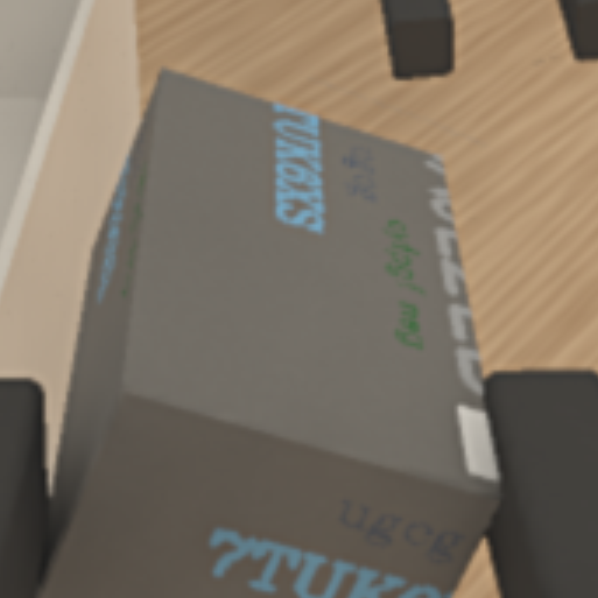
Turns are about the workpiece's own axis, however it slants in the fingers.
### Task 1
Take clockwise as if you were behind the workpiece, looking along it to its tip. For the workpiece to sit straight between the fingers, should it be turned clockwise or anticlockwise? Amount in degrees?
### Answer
Anticlockwise, 20°

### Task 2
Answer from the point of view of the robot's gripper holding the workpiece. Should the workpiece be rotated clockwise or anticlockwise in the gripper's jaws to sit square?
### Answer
Anticlockwise
